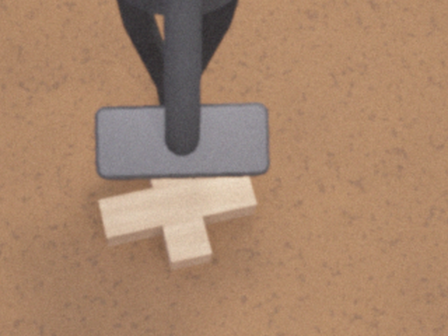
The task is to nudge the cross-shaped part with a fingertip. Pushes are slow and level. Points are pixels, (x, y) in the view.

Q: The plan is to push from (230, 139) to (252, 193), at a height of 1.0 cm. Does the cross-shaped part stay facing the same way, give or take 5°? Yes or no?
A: No
